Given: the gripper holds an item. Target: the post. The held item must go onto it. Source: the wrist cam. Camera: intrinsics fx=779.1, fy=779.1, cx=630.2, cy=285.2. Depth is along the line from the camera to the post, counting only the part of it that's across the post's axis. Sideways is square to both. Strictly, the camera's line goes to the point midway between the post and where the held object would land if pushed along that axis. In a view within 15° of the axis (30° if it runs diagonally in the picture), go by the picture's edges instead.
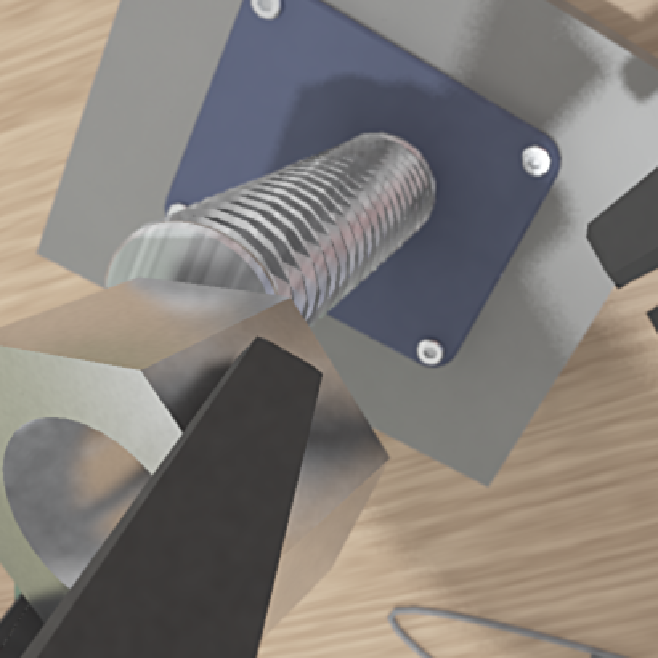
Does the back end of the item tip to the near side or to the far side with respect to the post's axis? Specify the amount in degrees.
12° to the far side
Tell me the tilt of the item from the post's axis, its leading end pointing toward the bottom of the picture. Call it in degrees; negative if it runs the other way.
9
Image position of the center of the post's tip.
x=189, y=309
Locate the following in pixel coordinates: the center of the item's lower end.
x=240, y=427
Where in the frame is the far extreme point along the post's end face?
x=135, y=354
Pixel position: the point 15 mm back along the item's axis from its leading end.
x=139, y=493
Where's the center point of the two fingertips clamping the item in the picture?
x=184, y=456
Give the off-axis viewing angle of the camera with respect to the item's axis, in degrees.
52
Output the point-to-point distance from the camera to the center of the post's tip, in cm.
11.6 cm
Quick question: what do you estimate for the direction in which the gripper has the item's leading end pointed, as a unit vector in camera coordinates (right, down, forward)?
[0.29, -0.32, 0.90]
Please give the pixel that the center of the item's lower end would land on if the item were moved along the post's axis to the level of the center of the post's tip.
x=264, y=404
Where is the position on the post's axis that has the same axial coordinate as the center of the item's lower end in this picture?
x=160, y=327
